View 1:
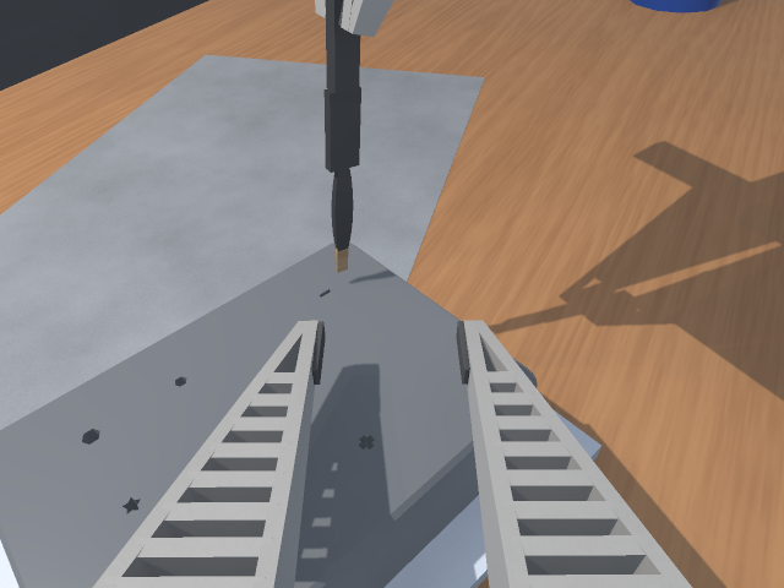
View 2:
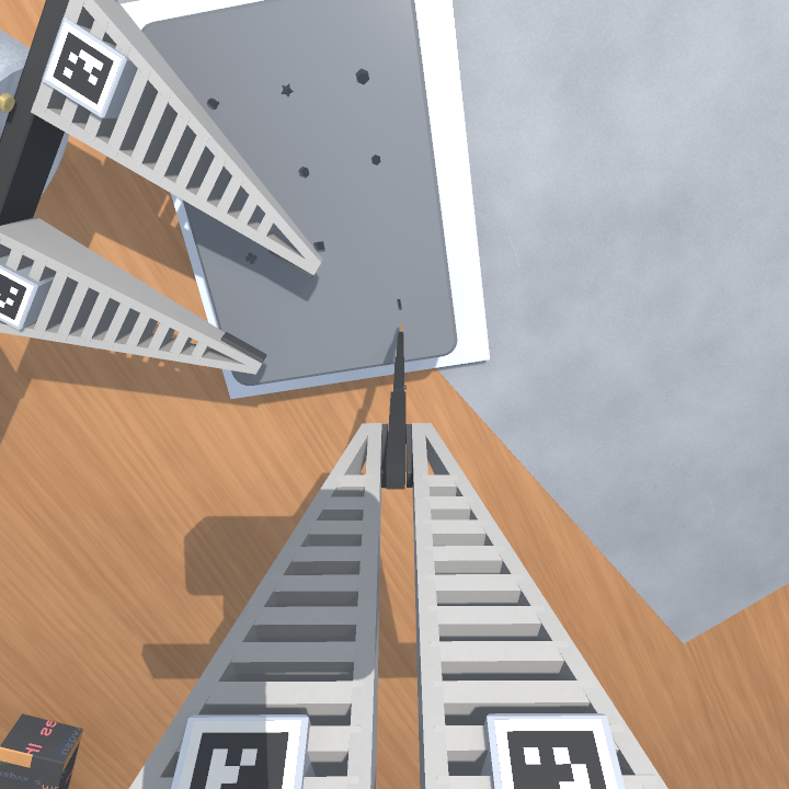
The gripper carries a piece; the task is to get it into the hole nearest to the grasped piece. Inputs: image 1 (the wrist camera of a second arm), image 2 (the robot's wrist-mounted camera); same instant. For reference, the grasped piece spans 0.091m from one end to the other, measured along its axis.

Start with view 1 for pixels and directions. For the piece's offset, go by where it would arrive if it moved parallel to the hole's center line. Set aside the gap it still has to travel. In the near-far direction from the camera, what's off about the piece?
It's too far from the camera.
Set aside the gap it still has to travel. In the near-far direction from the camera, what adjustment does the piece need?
Move it nearer the camera.
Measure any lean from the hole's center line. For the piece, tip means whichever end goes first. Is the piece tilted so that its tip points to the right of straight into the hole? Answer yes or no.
no
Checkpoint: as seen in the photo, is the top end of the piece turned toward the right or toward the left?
right
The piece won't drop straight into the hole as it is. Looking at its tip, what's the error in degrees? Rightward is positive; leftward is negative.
-6°
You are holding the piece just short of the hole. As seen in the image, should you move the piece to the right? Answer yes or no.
No
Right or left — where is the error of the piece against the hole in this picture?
Right
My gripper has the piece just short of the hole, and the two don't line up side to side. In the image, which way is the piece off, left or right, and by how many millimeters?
Right, 6 mm
